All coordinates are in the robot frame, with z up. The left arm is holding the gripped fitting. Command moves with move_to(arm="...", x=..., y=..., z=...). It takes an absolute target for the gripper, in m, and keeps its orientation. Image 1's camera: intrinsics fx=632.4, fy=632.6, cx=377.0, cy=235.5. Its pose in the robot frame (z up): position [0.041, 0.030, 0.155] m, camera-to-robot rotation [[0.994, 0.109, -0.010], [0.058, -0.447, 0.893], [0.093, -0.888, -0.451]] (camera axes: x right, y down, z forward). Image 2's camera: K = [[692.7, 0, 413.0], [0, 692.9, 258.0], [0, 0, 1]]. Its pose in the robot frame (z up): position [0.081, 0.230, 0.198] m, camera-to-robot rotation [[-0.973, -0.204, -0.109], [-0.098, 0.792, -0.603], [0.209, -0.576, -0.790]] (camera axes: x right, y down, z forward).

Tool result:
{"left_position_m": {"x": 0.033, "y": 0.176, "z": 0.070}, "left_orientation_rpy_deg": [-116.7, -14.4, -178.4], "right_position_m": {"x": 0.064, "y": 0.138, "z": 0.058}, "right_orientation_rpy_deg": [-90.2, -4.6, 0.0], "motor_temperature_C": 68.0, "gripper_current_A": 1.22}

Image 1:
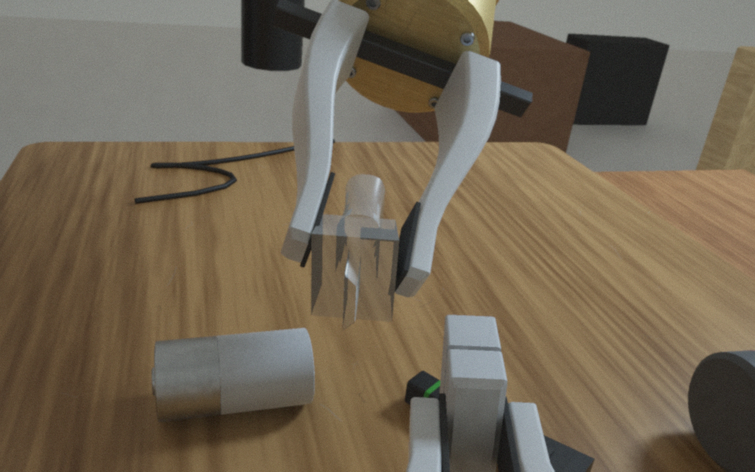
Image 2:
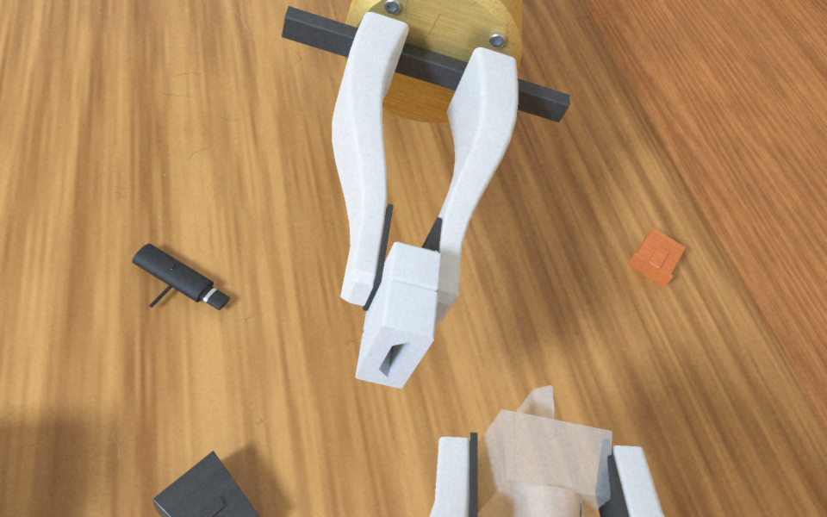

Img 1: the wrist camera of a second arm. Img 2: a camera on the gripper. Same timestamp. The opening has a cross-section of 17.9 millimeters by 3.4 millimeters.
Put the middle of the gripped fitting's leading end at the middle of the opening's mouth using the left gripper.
move_to(arm="left", x=0.063, y=0.168, z=0.063)
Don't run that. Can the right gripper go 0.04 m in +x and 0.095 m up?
move_to(arm="right", x=0.104, y=0.138, z=0.153)
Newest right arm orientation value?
[-90.2, -4.6, 0.0]
